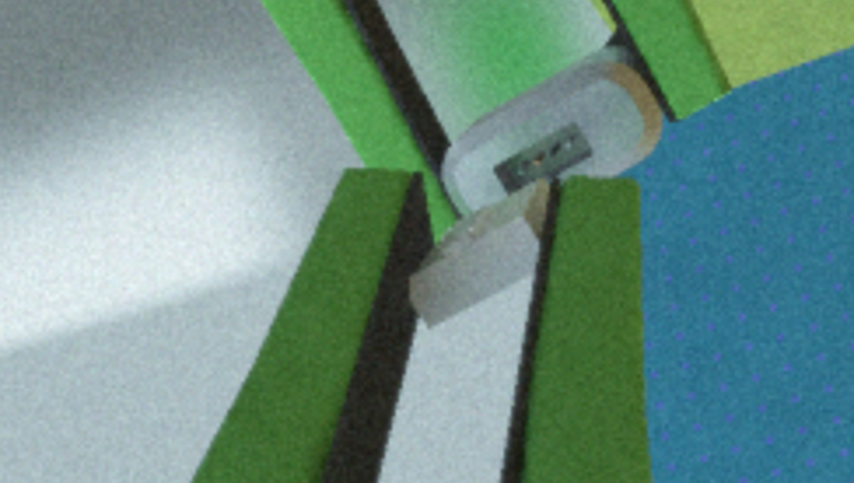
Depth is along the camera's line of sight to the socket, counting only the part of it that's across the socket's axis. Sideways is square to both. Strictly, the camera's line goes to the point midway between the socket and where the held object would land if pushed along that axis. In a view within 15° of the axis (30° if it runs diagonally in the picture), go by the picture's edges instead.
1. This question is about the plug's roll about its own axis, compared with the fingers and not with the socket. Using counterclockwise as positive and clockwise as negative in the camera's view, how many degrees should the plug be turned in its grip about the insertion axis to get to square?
-31°
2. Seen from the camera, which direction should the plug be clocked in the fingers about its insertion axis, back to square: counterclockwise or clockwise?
clockwise
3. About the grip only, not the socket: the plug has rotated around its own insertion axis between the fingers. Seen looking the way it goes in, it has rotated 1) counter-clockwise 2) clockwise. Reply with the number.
1
